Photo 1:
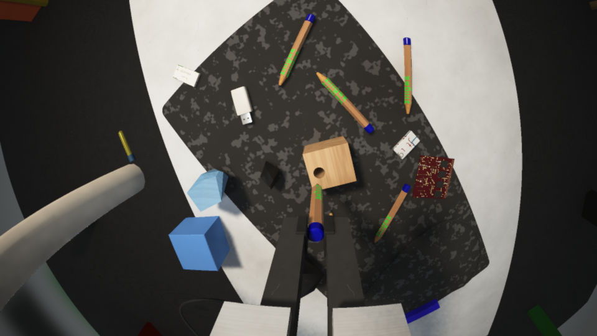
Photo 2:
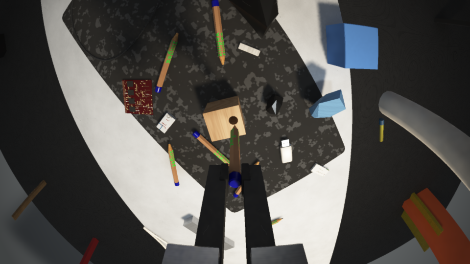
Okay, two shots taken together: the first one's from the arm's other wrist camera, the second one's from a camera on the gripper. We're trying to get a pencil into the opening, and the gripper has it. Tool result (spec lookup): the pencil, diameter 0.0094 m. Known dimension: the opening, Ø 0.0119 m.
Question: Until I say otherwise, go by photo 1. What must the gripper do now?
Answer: Swing the pencil's rear end 2 degrees away from the viewer, pivoting on its leading end. Shift the pencil 1.7 mm to the right and 3.5 mm toward the viewer. Then push it straight in.
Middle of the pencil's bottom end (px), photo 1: [317, 184]
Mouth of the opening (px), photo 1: [319, 172]
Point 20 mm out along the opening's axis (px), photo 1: [319, 179]
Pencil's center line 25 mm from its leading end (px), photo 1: [317, 193]
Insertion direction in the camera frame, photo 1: [0.08, -0.28, 0.96]
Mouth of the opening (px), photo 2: [233, 120]
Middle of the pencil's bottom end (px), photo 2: [234, 125]
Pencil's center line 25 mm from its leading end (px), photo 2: [234, 136]
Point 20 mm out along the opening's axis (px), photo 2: [233, 127]
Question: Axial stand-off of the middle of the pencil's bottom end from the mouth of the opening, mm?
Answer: Can't tell exactly from this far: roughly 3 to 28 mm. A closer look would help.
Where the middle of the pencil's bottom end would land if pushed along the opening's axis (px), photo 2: [234, 117]
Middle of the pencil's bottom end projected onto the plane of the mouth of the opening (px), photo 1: [317, 176]
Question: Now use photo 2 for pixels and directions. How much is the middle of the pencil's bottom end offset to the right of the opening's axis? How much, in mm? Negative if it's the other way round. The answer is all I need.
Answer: +1.7
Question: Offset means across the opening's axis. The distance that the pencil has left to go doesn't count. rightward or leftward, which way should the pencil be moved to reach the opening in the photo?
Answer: leftward
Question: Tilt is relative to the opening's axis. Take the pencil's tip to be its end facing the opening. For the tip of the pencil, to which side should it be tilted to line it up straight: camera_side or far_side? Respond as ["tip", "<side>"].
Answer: ["tip", "far_side"]
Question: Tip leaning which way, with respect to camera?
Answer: Toward the camera.
